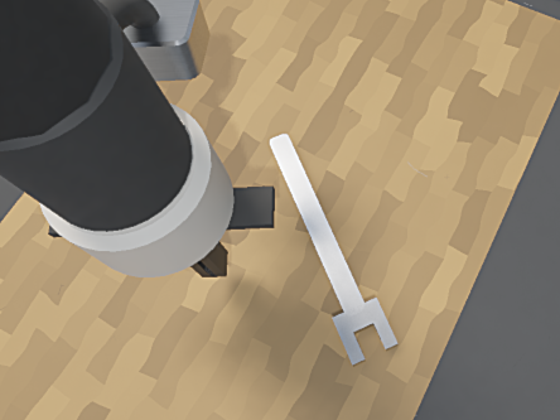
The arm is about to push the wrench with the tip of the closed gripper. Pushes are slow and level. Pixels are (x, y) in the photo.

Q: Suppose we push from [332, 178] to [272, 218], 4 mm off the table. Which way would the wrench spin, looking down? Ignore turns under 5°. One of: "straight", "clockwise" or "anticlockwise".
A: anticlockwise
